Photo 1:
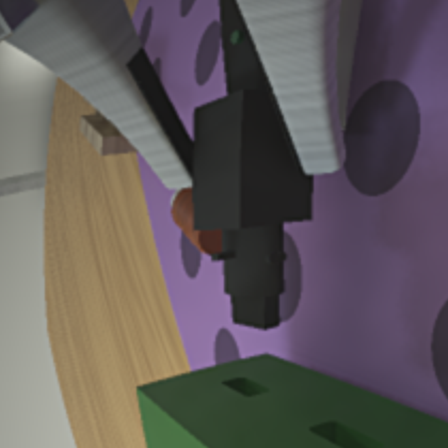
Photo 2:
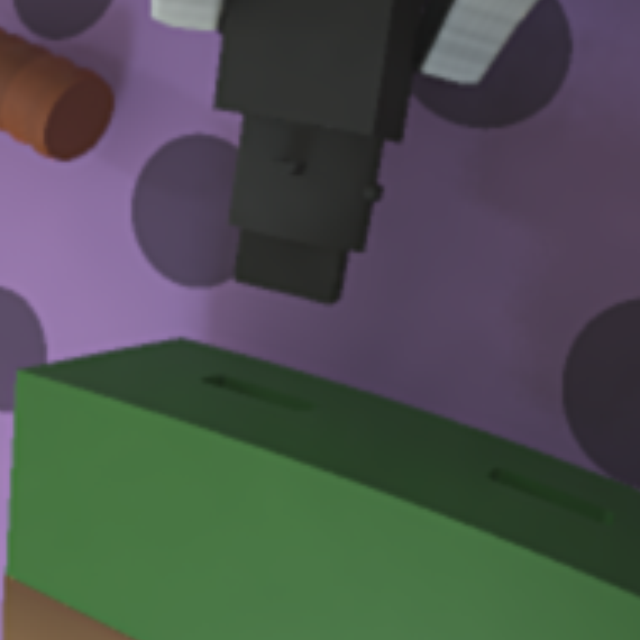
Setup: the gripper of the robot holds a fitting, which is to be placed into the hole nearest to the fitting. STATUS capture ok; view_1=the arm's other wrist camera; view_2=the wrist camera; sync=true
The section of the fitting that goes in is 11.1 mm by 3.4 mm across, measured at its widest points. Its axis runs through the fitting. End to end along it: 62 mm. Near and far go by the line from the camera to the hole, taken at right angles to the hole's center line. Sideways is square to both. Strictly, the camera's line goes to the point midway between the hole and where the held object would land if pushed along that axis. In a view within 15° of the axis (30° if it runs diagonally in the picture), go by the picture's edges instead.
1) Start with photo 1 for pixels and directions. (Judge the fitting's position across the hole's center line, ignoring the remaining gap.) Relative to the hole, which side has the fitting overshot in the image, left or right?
Right
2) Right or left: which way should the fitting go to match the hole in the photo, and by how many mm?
Left, 2.6 mm
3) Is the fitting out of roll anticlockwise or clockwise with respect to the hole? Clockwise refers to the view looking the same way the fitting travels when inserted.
anticlockwise
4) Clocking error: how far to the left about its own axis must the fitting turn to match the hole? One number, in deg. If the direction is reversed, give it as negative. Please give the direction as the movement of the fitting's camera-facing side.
8
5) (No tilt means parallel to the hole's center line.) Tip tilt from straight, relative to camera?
3° away from the camera.
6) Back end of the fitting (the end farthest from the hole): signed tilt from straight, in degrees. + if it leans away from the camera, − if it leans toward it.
-3°
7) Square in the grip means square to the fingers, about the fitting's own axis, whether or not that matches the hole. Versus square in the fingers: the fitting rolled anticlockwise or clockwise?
clockwise
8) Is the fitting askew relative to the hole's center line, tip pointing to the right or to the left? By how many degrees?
right, 1°
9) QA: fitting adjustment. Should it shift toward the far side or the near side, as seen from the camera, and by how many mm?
Near side, 1.5 mm
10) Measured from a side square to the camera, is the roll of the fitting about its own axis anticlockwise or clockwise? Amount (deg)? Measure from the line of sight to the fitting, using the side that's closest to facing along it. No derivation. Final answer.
anticlockwise, 33°
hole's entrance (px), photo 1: [245, 386]
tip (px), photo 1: [255, 324]
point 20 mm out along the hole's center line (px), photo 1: [238, 274]
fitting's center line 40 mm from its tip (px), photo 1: [254, 95]
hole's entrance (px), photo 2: [259, 392]
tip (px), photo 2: [286, 291]
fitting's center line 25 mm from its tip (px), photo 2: [322, 55]
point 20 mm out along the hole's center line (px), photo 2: [288, 202]
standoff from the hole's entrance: 10.6 mm
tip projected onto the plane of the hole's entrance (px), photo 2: [270, 387]
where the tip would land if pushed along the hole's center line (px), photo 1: [259, 382]
